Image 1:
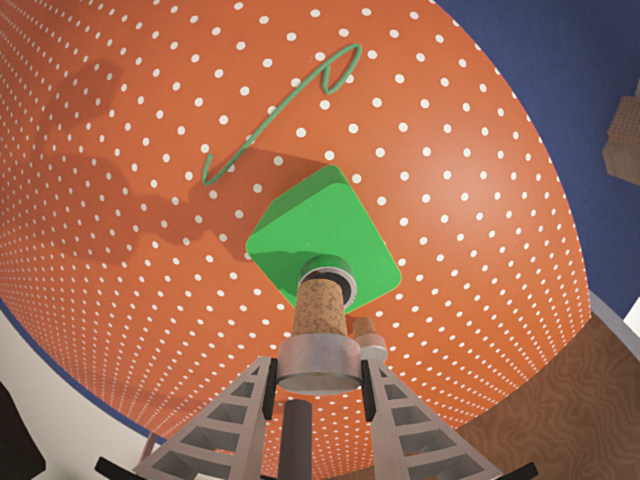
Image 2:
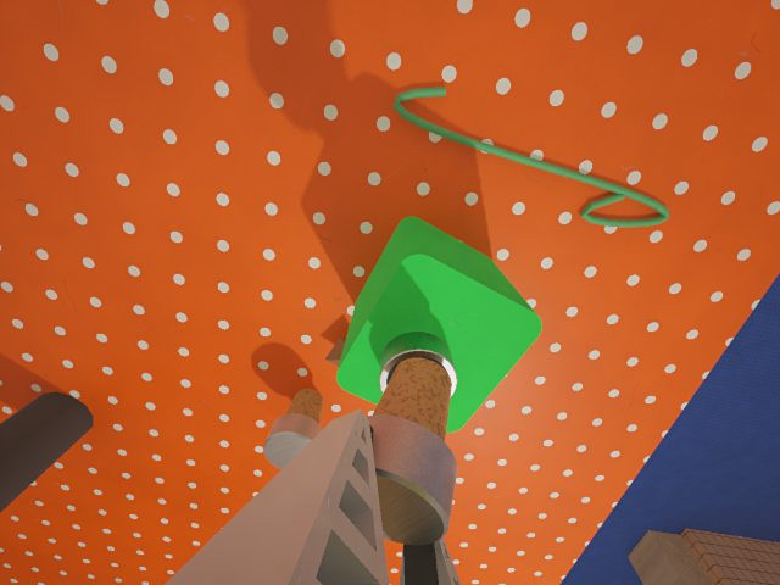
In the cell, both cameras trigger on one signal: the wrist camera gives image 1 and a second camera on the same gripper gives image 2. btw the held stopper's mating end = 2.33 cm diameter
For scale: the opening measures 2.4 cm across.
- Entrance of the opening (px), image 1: [327, 292]
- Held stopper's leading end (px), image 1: [319, 292]
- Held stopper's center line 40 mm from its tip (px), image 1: [319, 374]
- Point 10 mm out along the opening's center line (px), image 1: [327, 305]
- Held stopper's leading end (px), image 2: [422, 380]
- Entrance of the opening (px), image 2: [418, 382]
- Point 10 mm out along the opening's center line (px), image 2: [419, 401]
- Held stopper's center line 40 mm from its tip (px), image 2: [388, 490]
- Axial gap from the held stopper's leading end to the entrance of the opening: 4.5 mm
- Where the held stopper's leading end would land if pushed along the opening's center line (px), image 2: [421, 372]
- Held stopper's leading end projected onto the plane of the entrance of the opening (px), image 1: [319, 287]

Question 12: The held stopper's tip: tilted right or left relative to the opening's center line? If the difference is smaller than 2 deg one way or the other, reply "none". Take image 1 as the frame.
none

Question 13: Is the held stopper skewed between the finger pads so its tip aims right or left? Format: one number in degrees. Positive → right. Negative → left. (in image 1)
0

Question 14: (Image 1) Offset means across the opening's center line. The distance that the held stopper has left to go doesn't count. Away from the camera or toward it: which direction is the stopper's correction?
Away from the camera.

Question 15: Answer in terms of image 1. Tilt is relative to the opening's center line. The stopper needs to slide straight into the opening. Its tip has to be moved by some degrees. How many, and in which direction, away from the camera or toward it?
18 degrees, away from the camera.

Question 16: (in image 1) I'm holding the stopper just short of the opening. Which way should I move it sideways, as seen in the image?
Right.

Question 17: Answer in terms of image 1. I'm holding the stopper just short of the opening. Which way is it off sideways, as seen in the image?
Left.

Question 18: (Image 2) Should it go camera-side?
No.

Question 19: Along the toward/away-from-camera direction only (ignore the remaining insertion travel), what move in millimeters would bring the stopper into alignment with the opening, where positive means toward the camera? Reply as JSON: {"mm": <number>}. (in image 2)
{"mm": -4.8}
